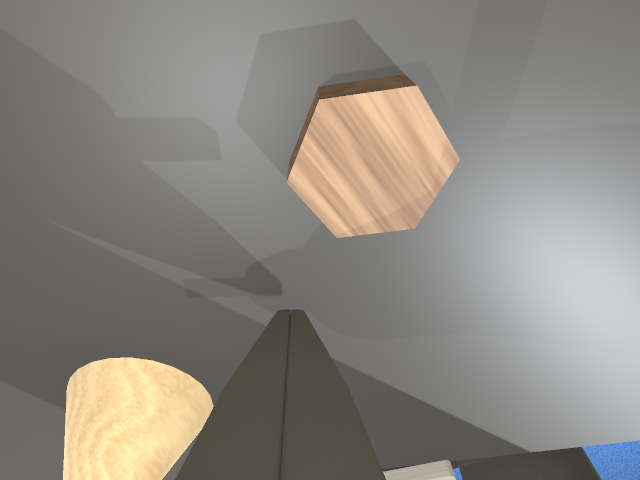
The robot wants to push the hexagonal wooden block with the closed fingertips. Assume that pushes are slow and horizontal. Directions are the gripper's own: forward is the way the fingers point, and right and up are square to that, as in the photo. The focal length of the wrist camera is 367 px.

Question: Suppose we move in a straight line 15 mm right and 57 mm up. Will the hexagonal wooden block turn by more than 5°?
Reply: Yes

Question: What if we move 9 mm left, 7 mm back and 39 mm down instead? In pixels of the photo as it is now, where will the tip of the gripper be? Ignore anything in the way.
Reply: [275, 388]

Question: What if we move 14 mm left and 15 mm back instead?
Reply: [250, 344]
